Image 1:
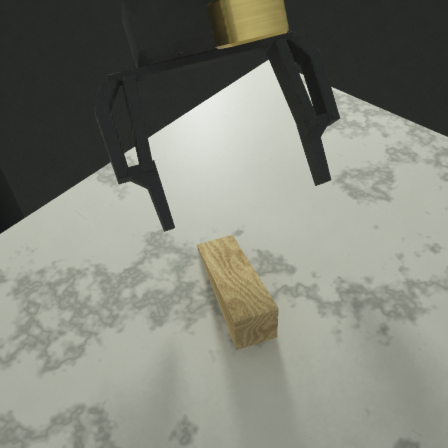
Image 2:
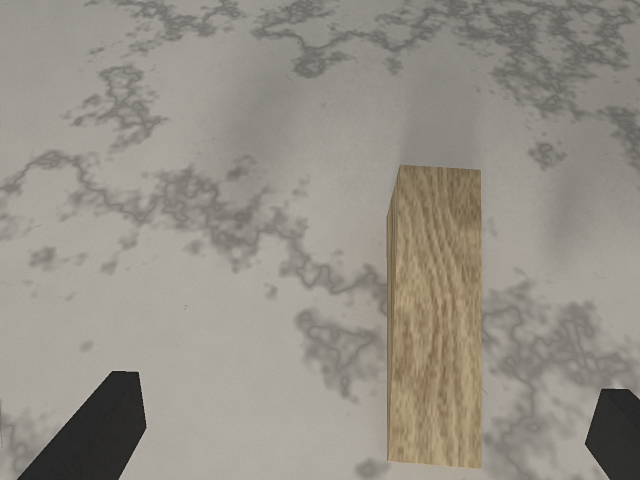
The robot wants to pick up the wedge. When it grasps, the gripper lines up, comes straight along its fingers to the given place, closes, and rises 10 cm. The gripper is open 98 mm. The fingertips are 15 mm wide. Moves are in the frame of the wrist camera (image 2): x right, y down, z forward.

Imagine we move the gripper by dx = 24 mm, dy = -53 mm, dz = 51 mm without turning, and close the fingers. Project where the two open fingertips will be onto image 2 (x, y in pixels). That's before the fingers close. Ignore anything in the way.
[275, 189] and [565, 197]

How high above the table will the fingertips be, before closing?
17 mm

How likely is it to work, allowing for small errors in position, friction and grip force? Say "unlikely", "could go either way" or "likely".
likely

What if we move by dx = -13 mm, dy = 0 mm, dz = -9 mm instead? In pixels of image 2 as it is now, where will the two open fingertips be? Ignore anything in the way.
[58, 416] and [554, 434]
